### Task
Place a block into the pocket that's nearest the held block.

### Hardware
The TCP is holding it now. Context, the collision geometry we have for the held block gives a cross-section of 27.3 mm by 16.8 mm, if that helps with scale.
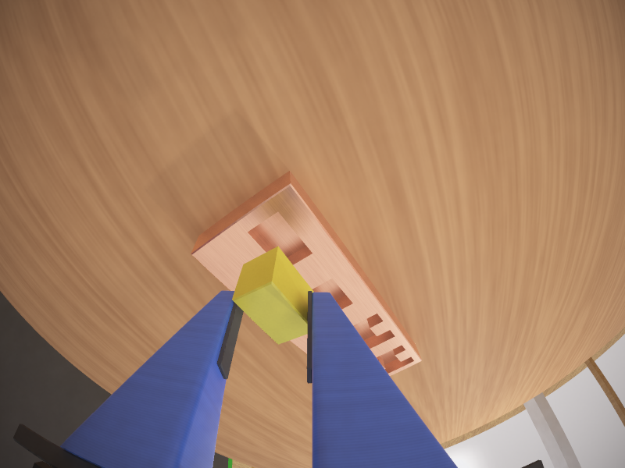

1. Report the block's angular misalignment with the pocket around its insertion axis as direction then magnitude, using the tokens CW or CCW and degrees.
CW 3

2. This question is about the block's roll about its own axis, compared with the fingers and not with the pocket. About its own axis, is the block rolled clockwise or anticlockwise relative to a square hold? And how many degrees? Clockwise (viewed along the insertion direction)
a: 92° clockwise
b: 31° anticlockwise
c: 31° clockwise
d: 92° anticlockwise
b

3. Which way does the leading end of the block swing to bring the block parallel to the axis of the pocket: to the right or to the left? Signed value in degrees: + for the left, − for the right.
5

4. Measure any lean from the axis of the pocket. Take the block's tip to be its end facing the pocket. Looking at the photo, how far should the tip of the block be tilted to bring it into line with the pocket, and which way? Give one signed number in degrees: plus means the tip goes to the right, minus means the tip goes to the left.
-5°

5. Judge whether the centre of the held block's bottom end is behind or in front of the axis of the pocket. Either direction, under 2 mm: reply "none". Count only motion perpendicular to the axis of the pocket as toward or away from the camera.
none
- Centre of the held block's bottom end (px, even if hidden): (280, 278)
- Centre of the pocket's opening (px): (280, 243)
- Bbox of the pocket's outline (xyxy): [247, 211, 312, 270]
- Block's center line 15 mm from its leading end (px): (276, 304)
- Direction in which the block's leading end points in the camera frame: [0.00, -0.50, 0.87]
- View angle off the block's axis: 40°
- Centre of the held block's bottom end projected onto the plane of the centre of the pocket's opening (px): (280, 241)
